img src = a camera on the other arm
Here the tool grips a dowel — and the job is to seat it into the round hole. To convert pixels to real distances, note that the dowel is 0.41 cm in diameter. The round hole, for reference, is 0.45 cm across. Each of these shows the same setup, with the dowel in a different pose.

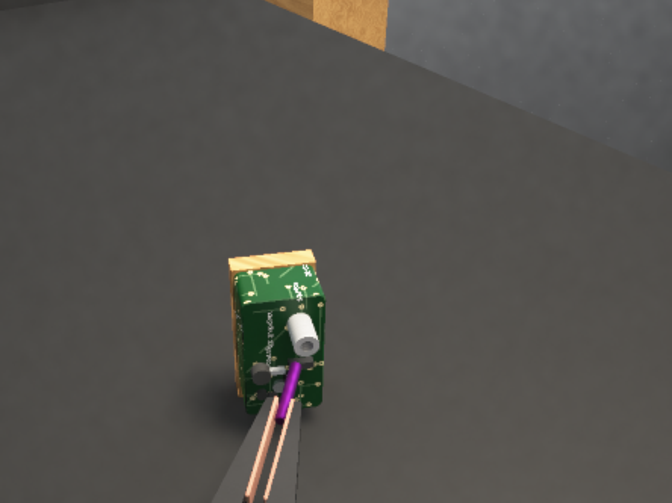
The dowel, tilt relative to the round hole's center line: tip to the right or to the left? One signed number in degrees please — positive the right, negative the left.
21.4

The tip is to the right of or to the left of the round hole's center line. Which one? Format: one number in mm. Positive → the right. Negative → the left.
-5.5

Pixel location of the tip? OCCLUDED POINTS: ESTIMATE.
(296, 365)

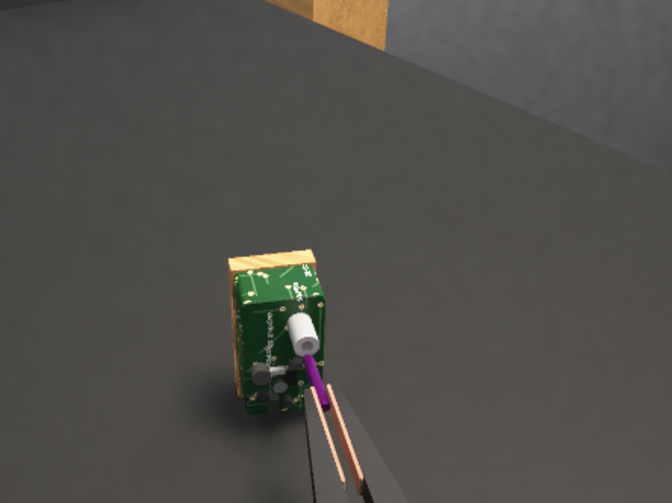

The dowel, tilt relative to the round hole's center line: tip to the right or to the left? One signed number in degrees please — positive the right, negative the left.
-0.9

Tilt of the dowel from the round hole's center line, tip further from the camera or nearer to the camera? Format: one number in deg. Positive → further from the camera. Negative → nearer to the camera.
3.4

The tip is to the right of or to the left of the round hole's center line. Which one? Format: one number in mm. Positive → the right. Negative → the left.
-1.1

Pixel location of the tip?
(307, 358)

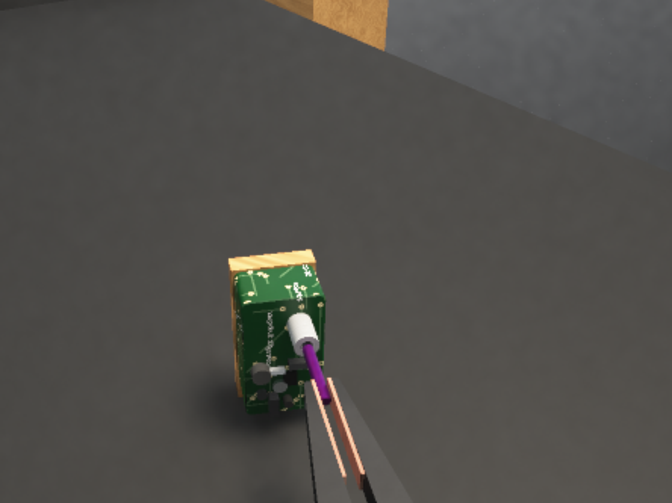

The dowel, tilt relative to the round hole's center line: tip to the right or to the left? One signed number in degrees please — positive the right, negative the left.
0.0

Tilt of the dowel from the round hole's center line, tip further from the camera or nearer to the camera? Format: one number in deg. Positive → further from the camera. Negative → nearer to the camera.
0.0

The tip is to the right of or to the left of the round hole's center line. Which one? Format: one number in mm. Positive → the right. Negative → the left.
0.0

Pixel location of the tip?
(307, 348)

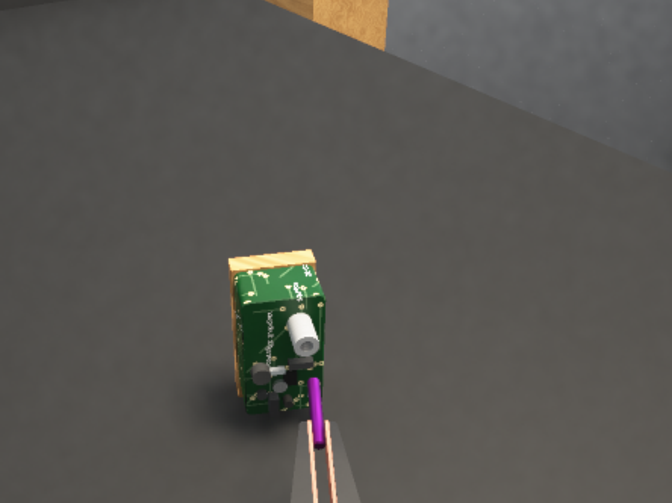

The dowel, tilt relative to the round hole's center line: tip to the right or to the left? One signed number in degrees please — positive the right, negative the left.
9.5

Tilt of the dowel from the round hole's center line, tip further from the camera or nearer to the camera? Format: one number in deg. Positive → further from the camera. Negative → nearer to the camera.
-2.3

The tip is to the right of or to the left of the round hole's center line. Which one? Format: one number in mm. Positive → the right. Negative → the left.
-1.6

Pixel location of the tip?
(313, 381)

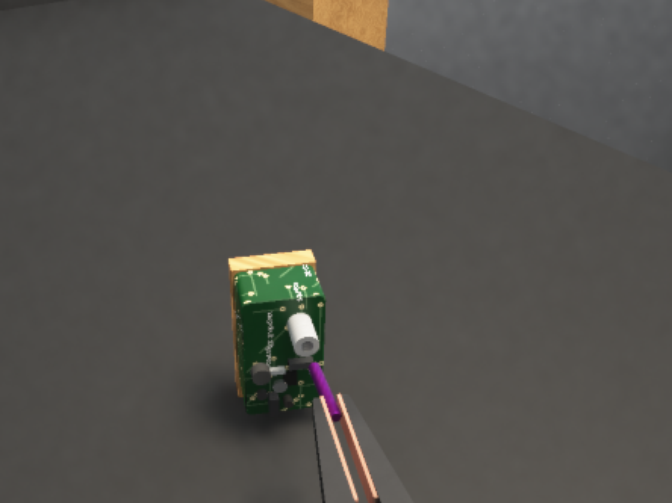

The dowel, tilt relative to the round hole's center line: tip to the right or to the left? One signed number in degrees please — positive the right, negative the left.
-3.0

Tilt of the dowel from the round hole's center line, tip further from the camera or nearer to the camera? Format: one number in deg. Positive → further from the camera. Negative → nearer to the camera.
4.4

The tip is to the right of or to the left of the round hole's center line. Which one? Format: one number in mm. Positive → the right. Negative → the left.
0.0

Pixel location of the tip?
(313, 366)

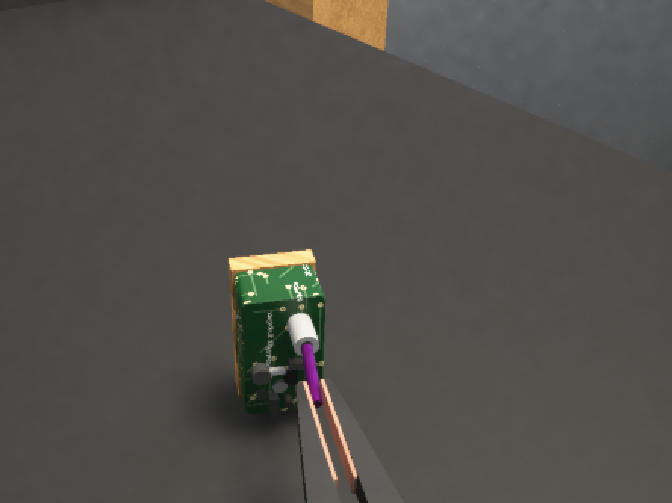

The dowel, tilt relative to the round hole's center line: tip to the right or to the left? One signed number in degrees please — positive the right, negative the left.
5.5

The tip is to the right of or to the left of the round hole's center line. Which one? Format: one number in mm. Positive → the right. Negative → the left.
-0.2

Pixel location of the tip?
(306, 347)

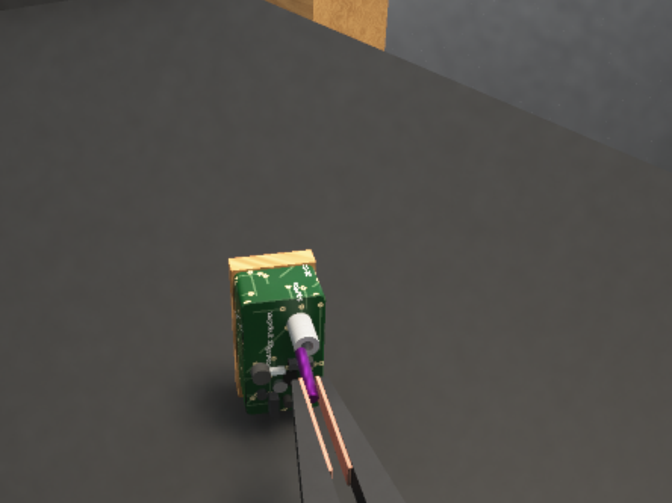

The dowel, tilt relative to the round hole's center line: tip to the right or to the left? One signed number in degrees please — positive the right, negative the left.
1.8

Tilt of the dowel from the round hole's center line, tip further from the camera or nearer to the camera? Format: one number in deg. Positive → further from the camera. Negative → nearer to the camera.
7.3

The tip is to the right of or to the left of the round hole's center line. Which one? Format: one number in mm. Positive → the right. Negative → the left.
-2.6

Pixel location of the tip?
(300, 351)

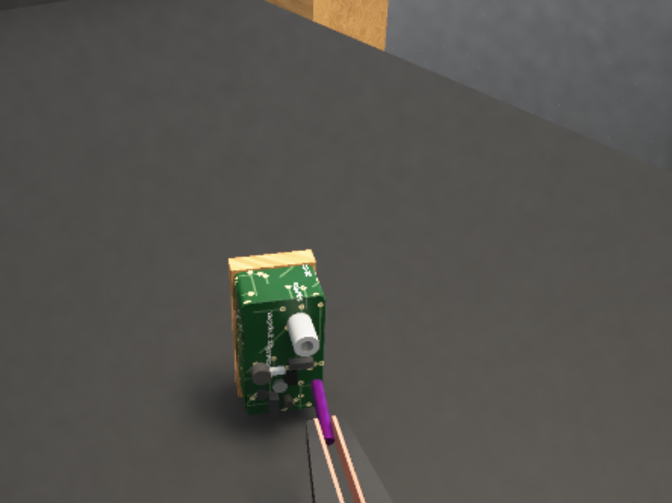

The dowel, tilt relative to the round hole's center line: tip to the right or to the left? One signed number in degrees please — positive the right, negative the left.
4.5

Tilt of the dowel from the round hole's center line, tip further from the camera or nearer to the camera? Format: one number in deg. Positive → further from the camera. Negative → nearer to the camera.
2.8

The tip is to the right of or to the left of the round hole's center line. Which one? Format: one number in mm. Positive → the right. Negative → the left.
-0.8

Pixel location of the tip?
(316, 383)
